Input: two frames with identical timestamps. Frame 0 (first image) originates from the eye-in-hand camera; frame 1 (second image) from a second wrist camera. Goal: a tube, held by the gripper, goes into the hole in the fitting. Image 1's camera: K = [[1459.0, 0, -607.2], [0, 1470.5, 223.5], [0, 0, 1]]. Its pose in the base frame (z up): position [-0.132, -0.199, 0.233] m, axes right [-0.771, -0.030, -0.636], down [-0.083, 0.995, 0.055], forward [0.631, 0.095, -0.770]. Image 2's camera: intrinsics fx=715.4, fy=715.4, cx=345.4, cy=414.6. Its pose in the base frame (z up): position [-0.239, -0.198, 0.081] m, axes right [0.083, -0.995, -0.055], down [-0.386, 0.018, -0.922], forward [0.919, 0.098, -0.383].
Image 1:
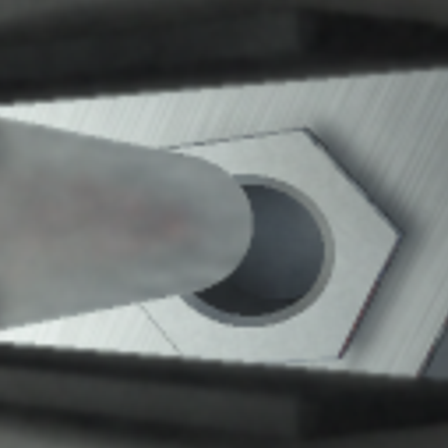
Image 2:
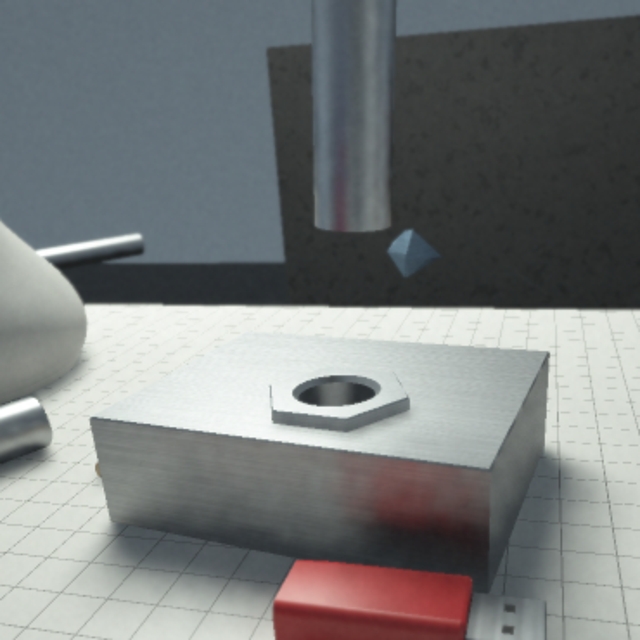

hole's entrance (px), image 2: (336, 389)
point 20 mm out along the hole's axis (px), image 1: (212, 263)
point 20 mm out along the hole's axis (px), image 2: (330, 296)

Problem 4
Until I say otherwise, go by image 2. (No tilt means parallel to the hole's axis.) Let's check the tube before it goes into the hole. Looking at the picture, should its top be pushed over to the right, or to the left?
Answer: Left
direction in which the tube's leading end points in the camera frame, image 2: [0.00, 0.91, 0.41]
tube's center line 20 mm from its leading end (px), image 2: (353, 112)
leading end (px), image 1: (172, 224)
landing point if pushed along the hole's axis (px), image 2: (360, 386)
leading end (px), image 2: (352, 224)
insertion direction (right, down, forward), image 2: [0.05, 0.92, 0.38]
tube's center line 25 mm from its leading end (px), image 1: (120, 224)
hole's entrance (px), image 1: (245, 251)

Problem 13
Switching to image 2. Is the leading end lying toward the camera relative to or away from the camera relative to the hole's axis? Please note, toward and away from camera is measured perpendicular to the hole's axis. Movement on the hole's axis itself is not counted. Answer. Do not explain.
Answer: away

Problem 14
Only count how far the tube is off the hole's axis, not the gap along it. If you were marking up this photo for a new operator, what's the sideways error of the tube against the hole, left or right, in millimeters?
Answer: Right, 5 mm

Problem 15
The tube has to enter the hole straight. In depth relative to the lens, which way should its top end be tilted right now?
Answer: Away from the lens
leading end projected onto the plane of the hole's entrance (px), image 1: (233, 209)

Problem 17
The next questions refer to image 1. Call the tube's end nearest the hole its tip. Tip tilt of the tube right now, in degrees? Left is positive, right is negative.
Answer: +2°
